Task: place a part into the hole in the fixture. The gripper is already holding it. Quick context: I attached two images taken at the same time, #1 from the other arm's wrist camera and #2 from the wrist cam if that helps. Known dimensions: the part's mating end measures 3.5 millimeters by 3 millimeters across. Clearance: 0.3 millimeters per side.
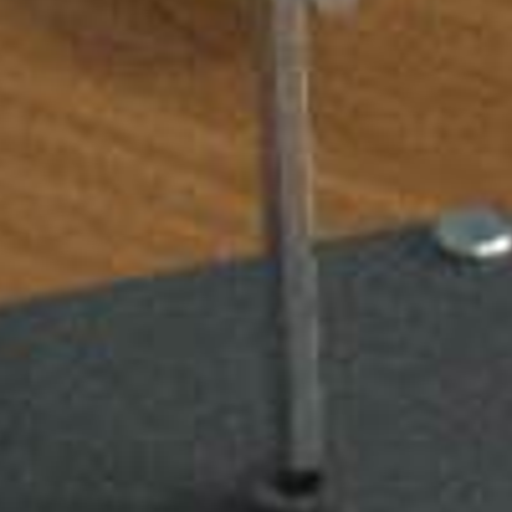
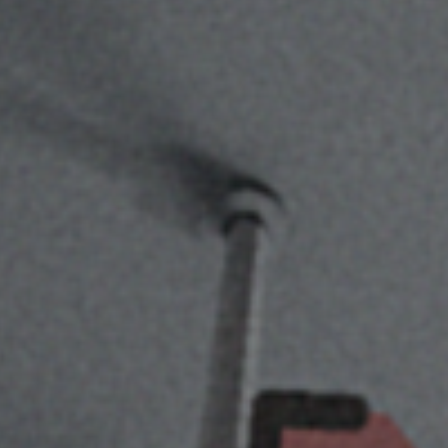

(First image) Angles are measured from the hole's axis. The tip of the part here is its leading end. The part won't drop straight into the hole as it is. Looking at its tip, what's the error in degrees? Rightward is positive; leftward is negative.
+4°

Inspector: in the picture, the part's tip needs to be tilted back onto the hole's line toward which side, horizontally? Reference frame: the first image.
Left

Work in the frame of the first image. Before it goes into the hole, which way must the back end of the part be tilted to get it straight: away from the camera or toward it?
The back end must be tilted 2° away from the camera.

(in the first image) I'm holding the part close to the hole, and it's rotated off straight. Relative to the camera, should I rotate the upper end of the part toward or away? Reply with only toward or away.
away

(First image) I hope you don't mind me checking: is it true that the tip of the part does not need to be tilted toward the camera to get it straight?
No
